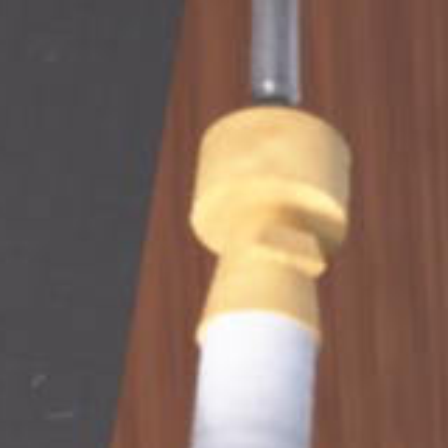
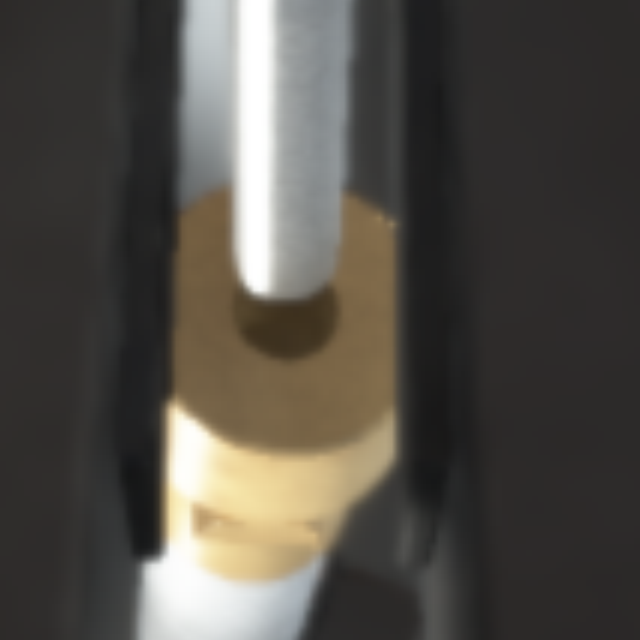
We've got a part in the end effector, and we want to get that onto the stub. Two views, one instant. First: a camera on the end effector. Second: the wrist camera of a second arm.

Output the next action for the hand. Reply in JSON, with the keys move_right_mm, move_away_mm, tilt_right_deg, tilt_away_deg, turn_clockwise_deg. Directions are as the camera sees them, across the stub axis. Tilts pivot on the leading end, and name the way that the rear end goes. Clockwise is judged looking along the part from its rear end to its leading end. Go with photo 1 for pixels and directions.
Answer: {"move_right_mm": 0.0, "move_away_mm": 0.1, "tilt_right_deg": 4, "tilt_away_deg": 5, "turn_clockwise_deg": 0}
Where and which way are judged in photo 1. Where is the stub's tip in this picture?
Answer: (275, 103)
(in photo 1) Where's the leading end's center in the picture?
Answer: (274, 155)
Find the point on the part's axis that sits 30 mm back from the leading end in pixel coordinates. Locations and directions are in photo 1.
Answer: (252, 424)
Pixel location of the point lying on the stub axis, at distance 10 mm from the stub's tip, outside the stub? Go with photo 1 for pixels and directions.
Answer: (274, 186)
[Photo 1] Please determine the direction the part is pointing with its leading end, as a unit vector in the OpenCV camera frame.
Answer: [0.08, -0.86, 0.51]
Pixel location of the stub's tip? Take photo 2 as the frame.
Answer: (286, 255)
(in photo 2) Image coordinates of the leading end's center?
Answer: (285, 308)
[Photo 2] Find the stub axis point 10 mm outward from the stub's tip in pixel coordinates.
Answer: (285, 335)
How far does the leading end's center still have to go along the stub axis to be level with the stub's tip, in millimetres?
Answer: 6.3 mm
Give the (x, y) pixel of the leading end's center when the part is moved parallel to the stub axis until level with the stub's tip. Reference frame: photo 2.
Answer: (286, 256)
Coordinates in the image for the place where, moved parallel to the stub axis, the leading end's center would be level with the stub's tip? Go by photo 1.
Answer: (275, 103)
